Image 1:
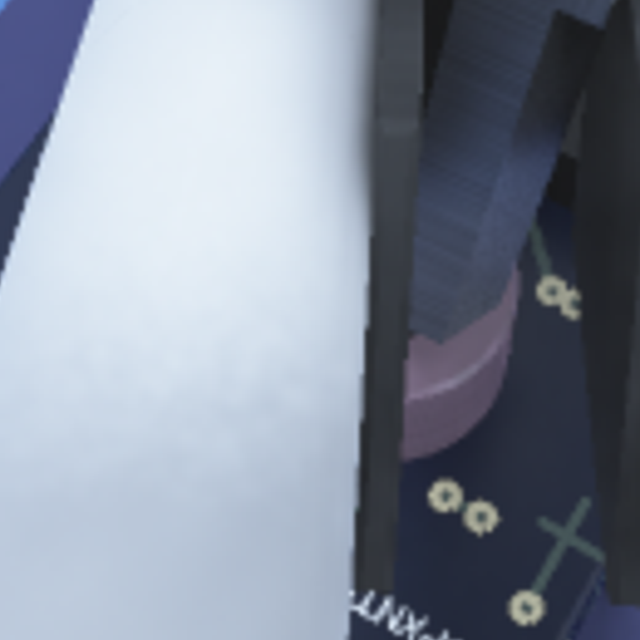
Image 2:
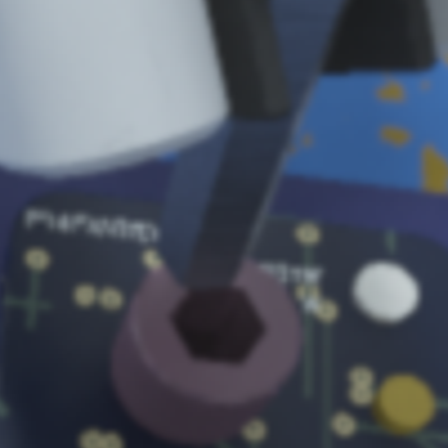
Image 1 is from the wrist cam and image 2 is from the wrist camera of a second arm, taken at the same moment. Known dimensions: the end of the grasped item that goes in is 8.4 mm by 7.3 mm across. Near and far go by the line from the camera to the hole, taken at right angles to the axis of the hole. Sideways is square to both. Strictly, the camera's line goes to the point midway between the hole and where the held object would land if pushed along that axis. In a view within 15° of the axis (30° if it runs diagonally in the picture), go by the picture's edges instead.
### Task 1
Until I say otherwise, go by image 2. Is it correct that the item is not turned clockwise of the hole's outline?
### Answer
Yes
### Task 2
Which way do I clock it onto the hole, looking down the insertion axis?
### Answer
Clockwise
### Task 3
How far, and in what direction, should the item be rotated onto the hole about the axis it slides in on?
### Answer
6.9 degrees clockwise
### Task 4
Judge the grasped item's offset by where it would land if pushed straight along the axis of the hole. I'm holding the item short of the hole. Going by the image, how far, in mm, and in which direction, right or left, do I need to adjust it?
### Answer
4.1 mm, right
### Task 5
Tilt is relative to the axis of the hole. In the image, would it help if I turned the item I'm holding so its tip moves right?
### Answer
No
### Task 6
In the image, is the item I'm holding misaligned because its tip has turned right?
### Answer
Yes
